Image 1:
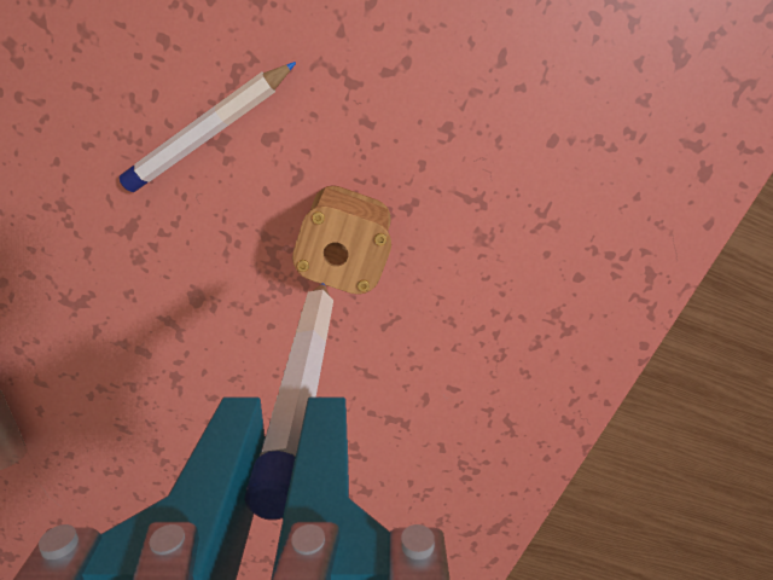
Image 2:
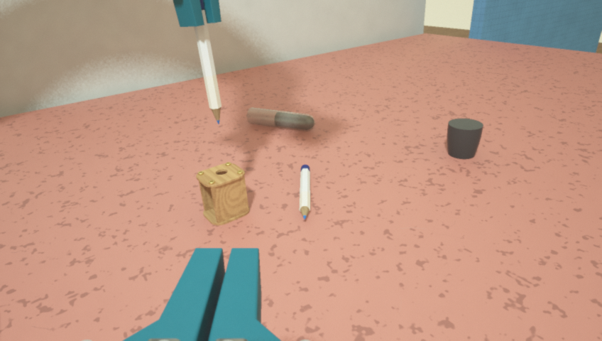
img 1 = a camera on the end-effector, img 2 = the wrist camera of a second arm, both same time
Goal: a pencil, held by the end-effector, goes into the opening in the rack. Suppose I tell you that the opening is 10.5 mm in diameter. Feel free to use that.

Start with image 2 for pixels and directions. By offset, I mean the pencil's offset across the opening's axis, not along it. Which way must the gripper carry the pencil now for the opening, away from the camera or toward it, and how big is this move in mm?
Away from the camera, 3.6 mm.

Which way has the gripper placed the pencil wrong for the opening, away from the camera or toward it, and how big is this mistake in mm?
Toward the camera, 3.6 mm.

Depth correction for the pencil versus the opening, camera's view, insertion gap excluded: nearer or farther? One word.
farther

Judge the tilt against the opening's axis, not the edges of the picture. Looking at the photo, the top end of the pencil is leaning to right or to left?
left

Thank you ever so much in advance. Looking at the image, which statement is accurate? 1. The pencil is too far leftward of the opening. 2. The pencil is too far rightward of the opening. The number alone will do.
2

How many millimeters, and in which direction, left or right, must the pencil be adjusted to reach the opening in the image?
3.7 mm, left

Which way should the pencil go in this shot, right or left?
It should go left.
